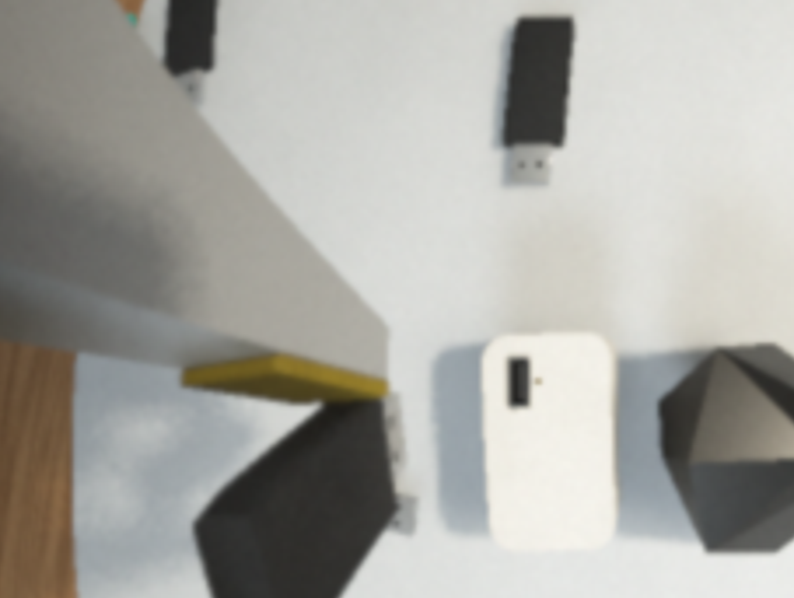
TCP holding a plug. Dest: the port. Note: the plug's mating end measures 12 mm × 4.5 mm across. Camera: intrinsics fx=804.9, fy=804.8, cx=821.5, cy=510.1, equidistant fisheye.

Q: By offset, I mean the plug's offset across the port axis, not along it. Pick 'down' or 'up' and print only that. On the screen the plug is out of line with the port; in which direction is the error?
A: down
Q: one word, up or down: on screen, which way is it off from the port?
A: down
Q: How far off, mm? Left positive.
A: 5 mm
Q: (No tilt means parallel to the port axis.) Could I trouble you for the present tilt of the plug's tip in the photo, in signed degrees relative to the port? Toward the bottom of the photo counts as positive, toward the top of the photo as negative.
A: -11°
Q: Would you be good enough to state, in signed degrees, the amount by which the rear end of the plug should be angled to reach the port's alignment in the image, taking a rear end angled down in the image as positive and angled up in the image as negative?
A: -11°
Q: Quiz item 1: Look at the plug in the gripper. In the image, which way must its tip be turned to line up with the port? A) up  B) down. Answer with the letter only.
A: B
